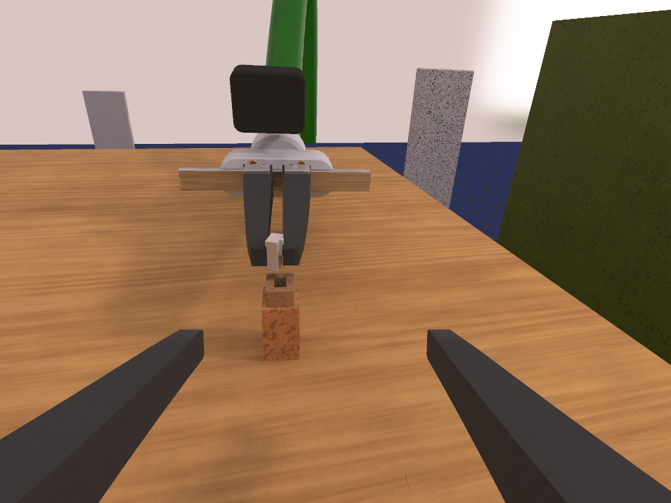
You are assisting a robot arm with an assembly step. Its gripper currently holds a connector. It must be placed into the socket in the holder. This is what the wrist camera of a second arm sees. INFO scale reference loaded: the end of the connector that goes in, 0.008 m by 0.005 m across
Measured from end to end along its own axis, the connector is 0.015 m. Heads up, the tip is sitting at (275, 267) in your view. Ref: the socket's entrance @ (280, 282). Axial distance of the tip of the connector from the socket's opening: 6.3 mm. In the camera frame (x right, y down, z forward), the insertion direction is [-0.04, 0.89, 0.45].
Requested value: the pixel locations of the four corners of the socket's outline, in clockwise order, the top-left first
(274, 277), (286, 277), (286, 286), (273, 287)

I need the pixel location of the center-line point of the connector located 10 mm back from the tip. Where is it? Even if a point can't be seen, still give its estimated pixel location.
(274, 247)

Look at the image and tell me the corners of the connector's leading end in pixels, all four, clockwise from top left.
(272, 262), (282, 263), (277, 272), (267, 270)

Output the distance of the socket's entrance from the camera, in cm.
18.1 cm

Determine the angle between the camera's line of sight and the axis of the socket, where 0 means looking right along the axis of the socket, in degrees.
59

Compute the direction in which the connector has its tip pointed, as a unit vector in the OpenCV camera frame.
[-0.04, 0.89, 0.45]

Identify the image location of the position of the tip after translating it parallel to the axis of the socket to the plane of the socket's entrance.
(275, 279)

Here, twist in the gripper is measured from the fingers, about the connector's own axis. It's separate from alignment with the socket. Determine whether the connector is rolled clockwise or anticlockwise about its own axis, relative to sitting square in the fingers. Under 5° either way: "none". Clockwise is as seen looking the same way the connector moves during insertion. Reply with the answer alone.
clockwise

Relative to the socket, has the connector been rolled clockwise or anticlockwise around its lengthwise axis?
clockwise

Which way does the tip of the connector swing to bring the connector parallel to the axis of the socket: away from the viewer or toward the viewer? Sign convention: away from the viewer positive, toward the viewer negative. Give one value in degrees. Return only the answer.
0

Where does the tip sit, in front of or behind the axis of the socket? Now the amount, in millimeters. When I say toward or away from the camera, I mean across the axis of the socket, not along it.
3 mm behind
